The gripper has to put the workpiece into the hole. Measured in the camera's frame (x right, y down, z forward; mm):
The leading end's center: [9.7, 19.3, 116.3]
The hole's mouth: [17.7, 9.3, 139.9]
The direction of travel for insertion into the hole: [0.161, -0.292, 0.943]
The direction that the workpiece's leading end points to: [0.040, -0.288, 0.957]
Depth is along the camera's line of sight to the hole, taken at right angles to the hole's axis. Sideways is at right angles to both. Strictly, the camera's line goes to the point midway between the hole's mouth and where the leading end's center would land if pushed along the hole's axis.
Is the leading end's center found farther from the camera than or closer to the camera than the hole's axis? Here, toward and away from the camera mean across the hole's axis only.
farther

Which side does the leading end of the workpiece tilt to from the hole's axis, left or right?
left

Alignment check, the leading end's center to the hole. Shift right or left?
right

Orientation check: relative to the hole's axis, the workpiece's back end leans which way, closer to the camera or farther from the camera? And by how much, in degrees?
1° closer
